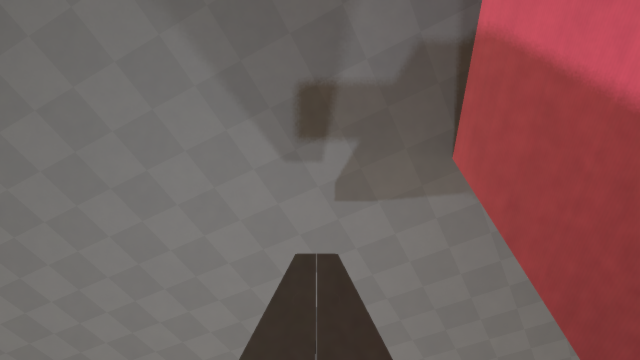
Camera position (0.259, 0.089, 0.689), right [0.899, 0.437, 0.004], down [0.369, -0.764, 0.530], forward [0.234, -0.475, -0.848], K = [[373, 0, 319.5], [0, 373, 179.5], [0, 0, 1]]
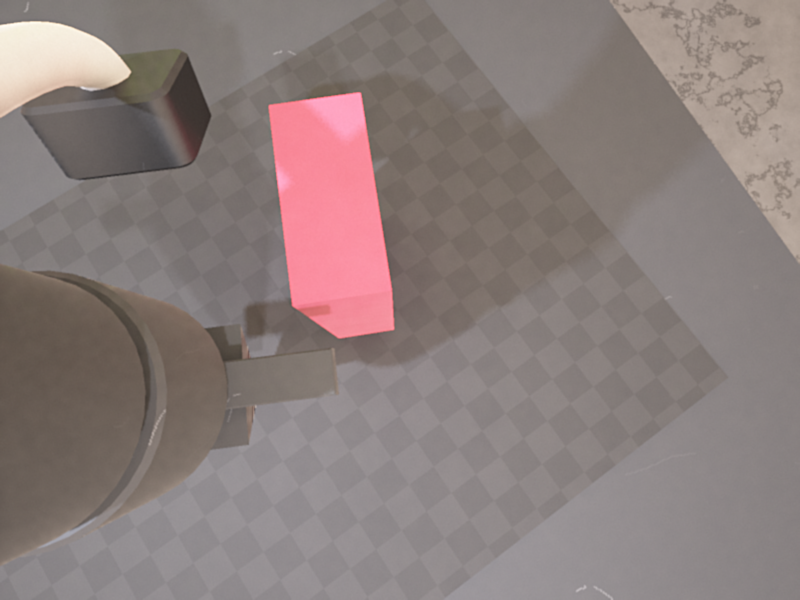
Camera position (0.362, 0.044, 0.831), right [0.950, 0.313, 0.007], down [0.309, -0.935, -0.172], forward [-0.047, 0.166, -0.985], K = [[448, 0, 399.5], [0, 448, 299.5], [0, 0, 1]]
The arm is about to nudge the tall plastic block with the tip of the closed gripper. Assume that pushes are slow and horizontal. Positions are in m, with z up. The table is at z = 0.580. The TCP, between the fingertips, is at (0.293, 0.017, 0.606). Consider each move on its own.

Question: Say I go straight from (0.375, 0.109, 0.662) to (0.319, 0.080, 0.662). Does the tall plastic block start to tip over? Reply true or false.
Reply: true

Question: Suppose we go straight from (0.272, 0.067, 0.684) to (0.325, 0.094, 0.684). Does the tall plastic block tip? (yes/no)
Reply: yes
